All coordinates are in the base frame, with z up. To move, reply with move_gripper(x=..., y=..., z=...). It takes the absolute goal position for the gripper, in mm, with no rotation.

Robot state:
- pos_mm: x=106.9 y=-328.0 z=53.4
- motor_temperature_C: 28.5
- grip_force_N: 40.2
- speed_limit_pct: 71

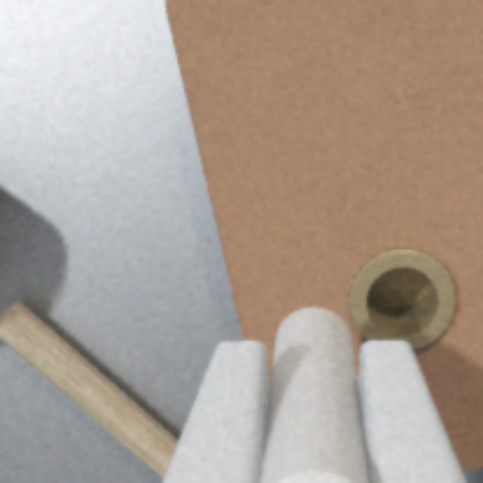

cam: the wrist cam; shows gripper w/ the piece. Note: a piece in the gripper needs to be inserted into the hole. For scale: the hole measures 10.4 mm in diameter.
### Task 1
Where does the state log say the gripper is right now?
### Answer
x=106.9 y=-328.0 z=53.4
